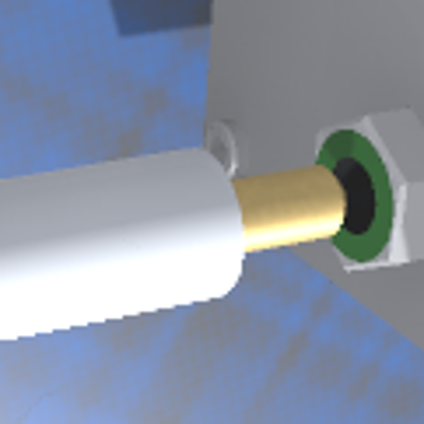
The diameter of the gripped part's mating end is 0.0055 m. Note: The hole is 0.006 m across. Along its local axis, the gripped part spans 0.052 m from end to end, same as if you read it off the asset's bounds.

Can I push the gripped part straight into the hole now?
Yes. It's lined up and straight, so slide it straight in.
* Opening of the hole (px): (352, 195)
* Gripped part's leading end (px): (331, 199)
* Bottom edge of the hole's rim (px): (359, 234)
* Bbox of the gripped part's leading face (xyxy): [316, 174, 346, 224]
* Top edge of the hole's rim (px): (345, 156)
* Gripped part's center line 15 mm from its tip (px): (155, 231)
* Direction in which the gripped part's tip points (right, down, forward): [0.93, -0.17, 0.32]
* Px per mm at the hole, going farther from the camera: 7.5
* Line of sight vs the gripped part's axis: 57 degrees
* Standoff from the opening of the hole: 1.8 mm
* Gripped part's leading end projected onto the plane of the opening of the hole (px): (351, 195)
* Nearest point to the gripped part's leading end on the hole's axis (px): (331, 199)
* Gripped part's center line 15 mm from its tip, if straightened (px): (155, 232)
